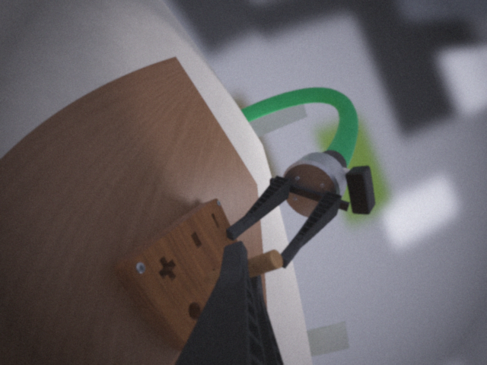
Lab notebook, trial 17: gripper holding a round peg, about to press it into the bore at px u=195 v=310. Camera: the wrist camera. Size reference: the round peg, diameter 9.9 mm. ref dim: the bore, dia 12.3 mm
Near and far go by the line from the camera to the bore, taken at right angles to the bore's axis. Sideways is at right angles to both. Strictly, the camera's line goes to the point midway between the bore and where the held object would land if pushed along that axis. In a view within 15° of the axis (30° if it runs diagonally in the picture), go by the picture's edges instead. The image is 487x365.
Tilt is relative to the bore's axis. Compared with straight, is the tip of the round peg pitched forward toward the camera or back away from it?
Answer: The tip is pitched back away from the camera.

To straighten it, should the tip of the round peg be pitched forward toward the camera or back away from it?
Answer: The tip should be pitched forward toward the camera.

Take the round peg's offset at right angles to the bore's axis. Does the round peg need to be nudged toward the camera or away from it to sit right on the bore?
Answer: Toward it

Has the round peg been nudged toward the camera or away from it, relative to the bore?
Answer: Away from it

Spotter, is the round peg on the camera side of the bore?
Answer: No

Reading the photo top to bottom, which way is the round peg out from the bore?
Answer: Toward the top

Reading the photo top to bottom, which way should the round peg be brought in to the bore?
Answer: Toward the bottom

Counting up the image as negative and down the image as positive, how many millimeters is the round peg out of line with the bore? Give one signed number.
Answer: -19.7 mm

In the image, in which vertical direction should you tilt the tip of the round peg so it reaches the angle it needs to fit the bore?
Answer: Up

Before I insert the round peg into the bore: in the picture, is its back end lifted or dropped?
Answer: Lifted

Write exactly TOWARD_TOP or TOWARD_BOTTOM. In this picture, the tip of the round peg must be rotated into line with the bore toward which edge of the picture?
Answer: TOWARD_TOP
